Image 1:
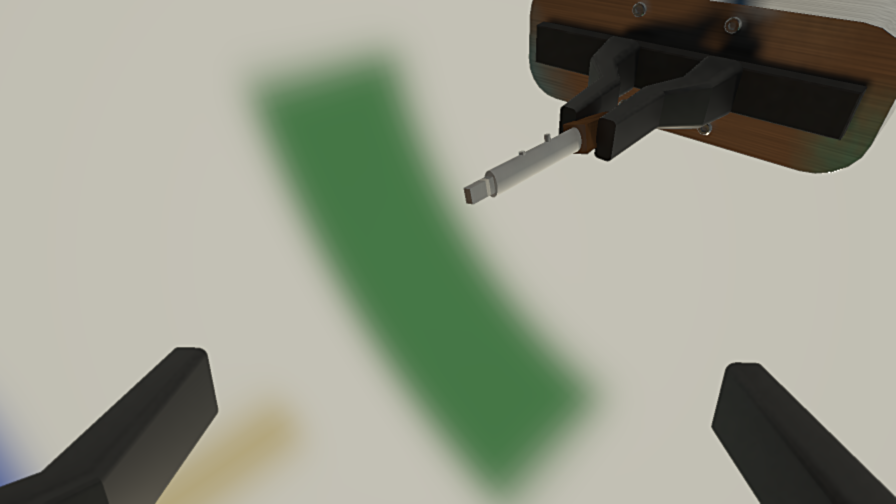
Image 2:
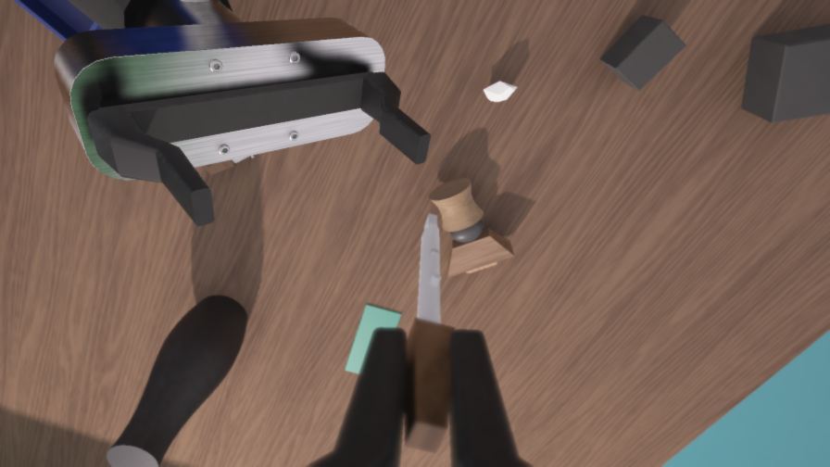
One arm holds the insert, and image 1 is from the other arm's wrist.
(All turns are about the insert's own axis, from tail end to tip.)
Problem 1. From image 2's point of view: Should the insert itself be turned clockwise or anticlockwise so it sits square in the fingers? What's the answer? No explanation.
anticlockwise

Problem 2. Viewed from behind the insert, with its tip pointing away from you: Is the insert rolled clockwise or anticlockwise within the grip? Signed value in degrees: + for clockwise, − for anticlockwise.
+16

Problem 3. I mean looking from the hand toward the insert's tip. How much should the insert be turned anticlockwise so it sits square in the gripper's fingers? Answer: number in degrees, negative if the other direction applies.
+16

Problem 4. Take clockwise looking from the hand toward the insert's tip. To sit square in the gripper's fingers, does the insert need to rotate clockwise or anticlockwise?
anticlockwise
